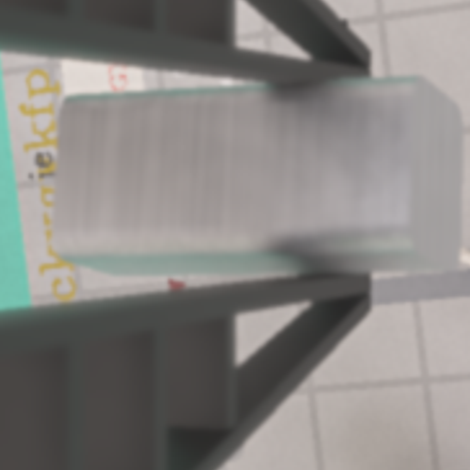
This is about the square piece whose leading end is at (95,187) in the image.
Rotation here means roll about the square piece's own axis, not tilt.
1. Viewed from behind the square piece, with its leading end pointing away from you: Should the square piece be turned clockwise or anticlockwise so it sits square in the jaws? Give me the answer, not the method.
anticlockwise
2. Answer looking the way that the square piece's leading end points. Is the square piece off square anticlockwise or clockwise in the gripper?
clockwise
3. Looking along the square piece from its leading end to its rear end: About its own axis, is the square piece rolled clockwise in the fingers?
no
